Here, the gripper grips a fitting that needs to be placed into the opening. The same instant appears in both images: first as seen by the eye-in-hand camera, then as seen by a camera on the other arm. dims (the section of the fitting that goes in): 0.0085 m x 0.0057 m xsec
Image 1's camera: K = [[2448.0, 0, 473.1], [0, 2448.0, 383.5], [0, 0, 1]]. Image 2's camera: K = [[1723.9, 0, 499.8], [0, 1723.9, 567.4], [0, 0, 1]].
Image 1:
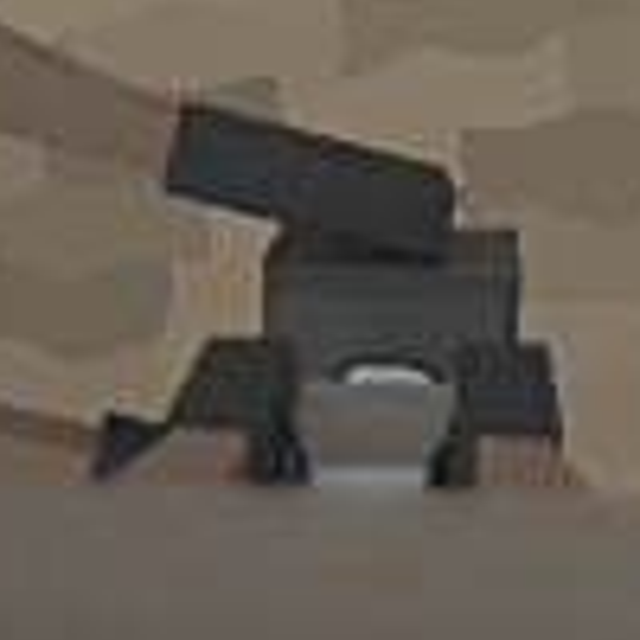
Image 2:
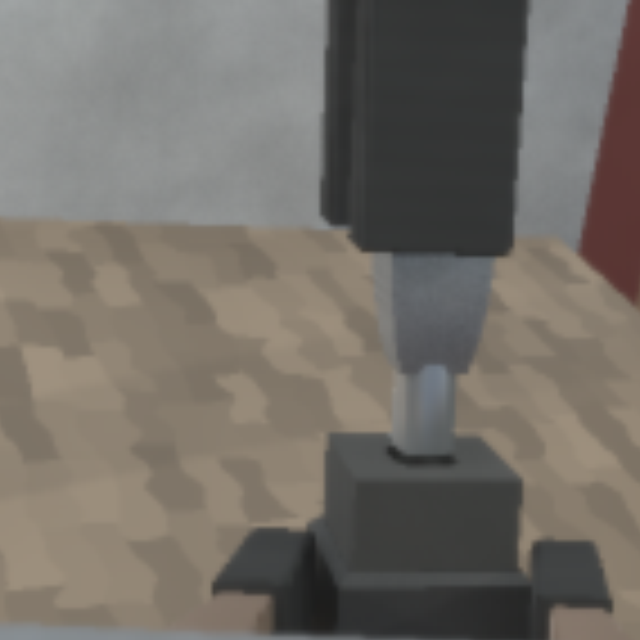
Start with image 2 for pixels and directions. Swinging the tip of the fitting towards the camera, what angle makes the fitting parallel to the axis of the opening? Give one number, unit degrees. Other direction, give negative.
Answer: 0
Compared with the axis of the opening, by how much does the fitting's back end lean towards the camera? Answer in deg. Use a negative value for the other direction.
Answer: 0
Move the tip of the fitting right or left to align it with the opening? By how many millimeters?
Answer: 0.0 mm
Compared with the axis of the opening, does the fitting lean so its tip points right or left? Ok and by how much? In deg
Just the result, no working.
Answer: 0°
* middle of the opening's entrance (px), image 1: (385, 399)
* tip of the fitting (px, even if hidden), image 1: (386, 401)
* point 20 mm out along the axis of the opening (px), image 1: (376, 456)
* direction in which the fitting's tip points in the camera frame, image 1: [0.00, -0.21, 0.98]
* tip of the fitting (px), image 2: (421, 446)
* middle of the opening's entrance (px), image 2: (421, 455)
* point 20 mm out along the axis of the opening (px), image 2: (431, 259)
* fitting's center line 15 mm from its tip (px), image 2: (429, 300)
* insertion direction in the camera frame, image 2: [-0.07, 0.95, 0.30]
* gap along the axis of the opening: 0.9 mm
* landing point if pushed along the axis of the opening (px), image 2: (421, 455)
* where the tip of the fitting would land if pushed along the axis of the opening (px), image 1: (386, 399)
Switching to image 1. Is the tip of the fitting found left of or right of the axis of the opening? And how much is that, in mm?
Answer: right, 0.1 mm
